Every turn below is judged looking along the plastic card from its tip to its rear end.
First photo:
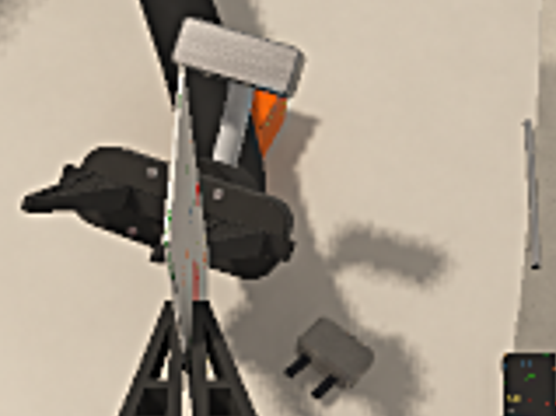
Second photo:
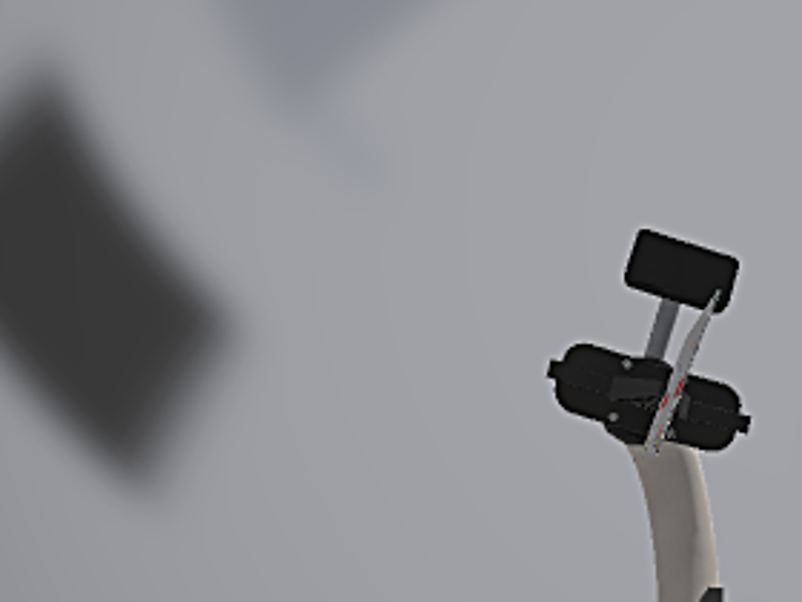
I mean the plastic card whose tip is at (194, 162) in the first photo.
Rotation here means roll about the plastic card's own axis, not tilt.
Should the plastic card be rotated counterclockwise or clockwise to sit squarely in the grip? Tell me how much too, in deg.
Counterclockwise, 7°
